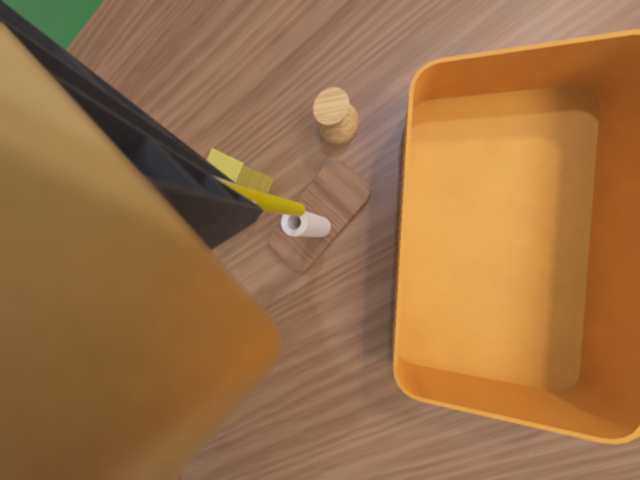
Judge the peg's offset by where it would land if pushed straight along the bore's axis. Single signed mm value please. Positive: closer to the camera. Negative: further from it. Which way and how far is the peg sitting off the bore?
4.7
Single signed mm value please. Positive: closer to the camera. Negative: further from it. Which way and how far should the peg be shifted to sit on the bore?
-4.7
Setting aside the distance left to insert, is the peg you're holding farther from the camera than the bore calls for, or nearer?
Nearer
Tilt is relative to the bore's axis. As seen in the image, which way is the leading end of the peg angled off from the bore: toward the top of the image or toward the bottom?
top
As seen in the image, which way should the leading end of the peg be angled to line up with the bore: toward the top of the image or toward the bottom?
bottom
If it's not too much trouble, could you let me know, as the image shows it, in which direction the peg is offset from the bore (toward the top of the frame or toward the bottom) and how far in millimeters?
Toward the top of the frame, 7.9 mm
